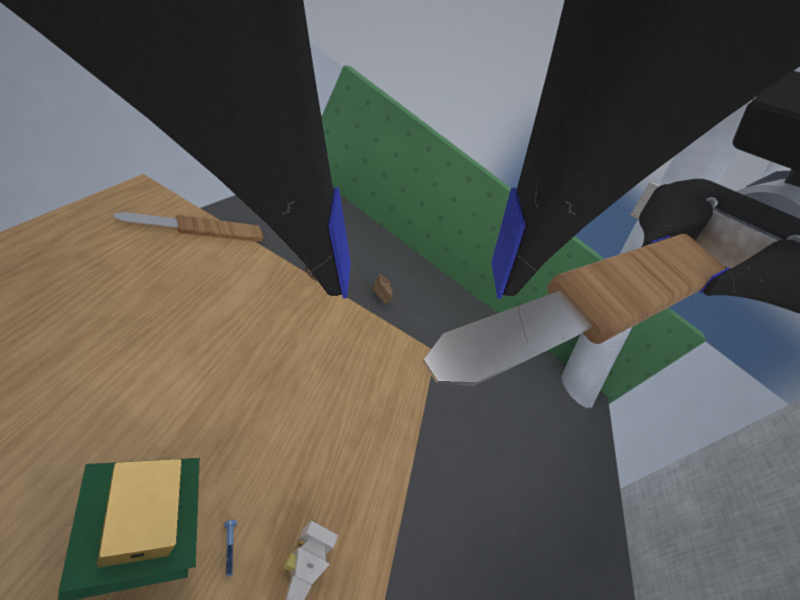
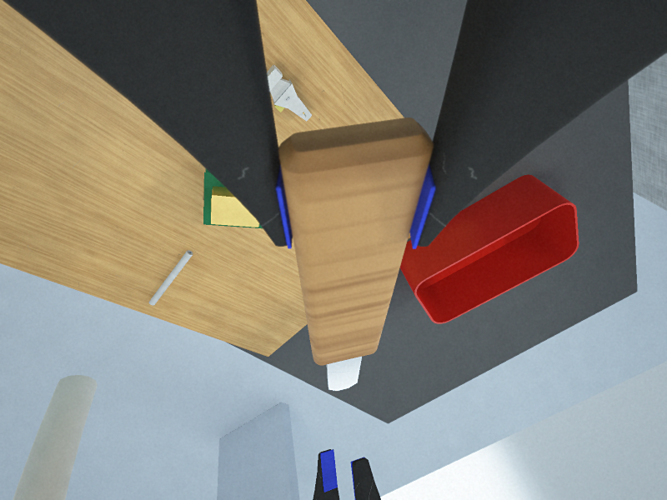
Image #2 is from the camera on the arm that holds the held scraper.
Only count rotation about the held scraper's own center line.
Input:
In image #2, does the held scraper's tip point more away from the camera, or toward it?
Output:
Away

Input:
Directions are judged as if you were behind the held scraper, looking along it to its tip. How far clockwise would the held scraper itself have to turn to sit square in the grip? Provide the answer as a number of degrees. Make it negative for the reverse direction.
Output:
13
